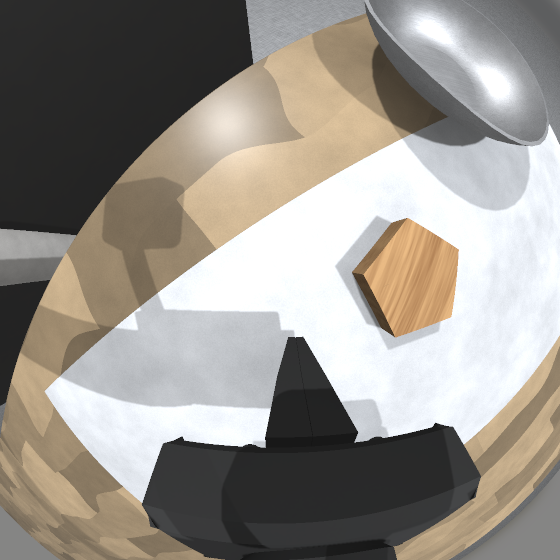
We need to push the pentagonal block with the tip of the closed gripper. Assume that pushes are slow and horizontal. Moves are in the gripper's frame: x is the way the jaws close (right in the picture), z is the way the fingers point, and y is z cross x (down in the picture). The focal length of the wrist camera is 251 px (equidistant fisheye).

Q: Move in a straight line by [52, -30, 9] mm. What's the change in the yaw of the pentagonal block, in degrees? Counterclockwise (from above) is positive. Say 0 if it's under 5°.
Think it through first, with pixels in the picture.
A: The push goes from [295, 348] to [386, 291].
In the picture, it goes mostly right.
The center of mass is at [410, 278]. Projected to the push's height, it's at [406, 277].
The push's line passes through the center of mass.
Pushing right, through the center of mass, slides it with almost no turn.
Answer: 0

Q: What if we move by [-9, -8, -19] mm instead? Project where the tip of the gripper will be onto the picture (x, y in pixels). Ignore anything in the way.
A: [279, 358]
